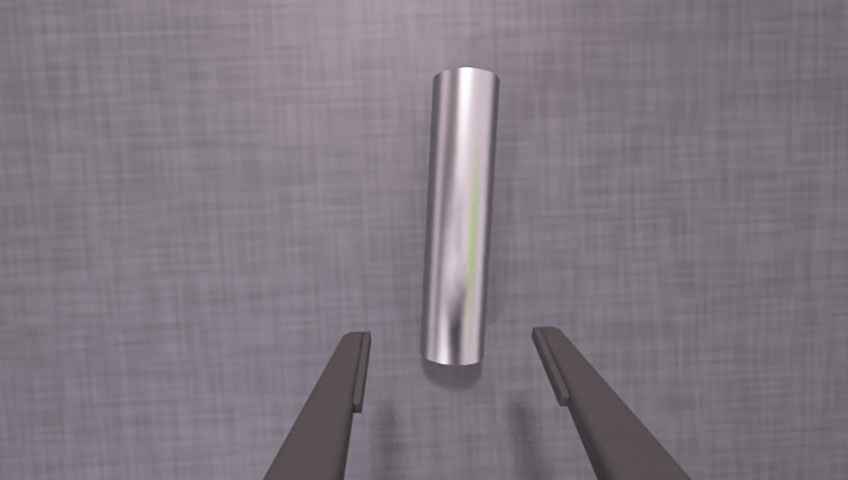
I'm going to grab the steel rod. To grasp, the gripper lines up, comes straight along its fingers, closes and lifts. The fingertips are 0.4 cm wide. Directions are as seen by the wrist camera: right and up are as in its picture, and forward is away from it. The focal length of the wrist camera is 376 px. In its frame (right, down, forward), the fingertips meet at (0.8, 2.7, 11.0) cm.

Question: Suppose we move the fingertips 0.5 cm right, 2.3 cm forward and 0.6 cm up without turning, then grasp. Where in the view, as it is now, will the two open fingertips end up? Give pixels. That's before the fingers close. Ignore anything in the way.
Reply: (395, 302) and (527, 298)

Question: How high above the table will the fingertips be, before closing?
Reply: 3.4 cm

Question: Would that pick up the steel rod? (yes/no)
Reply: no
